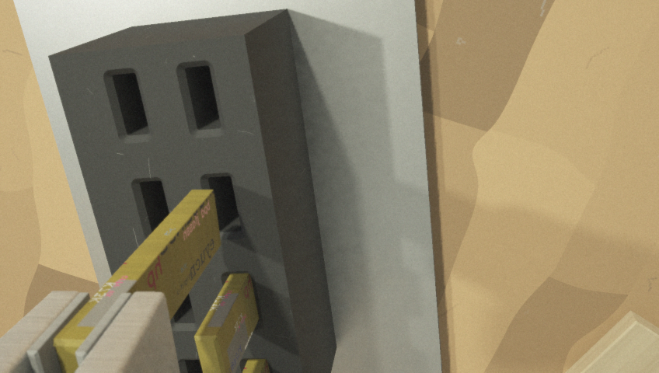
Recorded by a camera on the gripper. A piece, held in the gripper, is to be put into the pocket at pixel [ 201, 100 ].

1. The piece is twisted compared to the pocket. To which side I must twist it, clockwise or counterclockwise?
Counterclockwise
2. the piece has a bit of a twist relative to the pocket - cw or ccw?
cw
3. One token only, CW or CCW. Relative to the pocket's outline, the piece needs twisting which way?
CCW
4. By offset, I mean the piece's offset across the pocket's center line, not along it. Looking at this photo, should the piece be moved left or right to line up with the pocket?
It should be moved left.
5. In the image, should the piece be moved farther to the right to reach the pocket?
No
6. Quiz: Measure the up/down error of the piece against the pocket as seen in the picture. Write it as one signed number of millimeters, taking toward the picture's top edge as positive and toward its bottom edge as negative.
-30.4 mm
